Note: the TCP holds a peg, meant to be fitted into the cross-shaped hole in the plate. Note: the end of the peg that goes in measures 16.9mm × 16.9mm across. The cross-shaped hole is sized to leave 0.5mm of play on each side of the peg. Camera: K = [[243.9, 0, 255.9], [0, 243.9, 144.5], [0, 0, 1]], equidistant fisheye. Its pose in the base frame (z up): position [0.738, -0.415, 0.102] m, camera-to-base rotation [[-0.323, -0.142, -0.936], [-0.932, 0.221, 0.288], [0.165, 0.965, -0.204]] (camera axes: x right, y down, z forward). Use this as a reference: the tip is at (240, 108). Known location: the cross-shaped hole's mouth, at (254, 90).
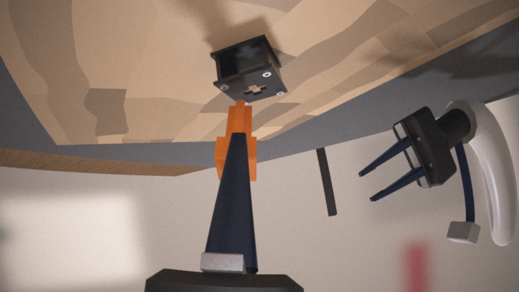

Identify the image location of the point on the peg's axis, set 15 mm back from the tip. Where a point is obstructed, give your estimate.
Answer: (239, 122)
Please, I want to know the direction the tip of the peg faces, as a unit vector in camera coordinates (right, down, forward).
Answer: [0.00, -0.75, 0.66]
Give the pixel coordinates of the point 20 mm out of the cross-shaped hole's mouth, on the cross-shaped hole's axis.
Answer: (259, 115)
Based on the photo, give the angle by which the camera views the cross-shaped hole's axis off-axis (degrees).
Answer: 66
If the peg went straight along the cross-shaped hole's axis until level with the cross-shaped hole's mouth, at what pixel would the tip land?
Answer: (238, 94)
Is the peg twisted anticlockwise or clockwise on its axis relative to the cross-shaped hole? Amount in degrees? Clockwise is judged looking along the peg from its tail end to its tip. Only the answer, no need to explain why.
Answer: 22° clockwise
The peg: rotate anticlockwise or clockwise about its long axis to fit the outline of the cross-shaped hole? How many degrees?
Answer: 22° anticlockwise
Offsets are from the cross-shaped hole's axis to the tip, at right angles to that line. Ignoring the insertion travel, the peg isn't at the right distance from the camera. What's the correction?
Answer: Bring it closer to the camera.
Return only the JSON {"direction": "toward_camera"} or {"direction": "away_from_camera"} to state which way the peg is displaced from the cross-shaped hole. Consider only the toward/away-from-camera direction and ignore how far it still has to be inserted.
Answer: {"direction": "away_from_camera"}
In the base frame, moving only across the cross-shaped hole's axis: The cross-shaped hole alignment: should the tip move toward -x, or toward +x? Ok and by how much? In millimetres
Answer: 1.1 mm -x
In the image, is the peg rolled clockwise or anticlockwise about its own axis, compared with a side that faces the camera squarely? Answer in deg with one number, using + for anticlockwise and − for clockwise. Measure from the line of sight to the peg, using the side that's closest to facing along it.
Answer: 6
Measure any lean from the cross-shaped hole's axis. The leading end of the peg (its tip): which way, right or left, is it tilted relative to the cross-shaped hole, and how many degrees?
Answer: Right, 8°
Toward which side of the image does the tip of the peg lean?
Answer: Right
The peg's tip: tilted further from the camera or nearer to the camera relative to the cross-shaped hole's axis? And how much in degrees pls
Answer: 30° further
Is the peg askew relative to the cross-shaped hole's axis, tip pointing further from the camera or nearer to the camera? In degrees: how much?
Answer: 30° further
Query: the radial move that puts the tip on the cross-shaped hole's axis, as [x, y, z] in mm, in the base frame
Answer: [-1.1, -12.9, 0.0]
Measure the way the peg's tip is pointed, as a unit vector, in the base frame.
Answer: [-0.51, 0.02, -0.86]
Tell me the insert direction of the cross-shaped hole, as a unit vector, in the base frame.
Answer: [0.00, 0.00, -1.00]
